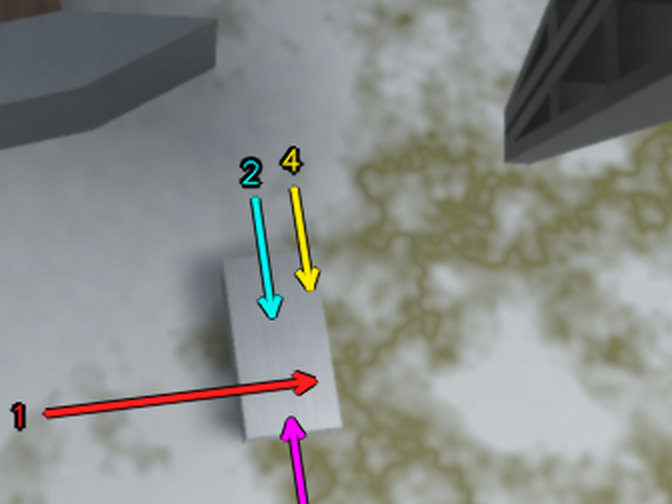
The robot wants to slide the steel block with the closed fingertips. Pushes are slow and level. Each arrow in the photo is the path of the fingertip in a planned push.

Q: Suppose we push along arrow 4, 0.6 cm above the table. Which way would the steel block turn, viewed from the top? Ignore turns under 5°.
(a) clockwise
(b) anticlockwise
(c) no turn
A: a
